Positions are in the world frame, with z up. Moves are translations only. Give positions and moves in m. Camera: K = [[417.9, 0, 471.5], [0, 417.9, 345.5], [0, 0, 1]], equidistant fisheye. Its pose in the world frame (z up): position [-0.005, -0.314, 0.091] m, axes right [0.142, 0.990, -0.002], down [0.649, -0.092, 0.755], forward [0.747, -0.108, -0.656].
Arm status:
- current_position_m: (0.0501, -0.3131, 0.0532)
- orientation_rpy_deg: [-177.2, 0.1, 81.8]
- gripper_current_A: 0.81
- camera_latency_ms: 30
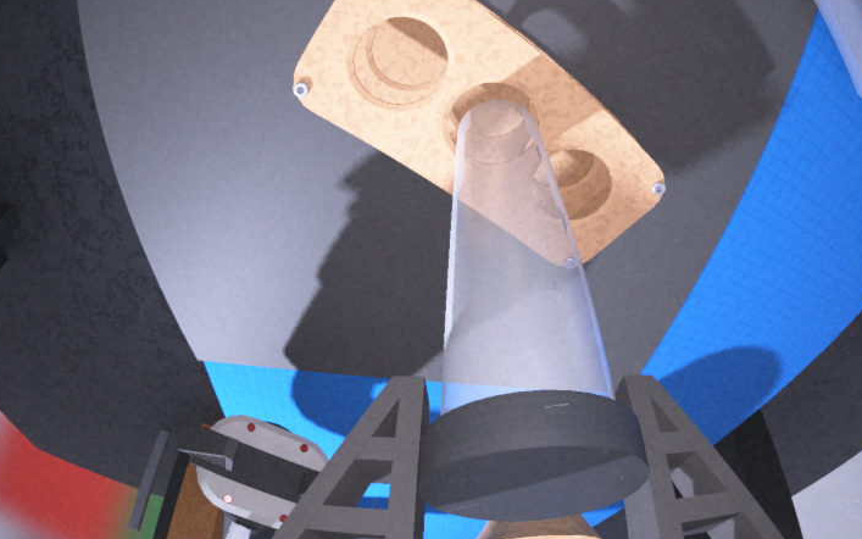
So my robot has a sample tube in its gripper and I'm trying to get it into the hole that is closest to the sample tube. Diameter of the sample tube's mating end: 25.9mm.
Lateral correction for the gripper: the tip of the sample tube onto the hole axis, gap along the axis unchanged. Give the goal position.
(0.0475, -0.3141, 0.0532)
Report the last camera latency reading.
30 ms
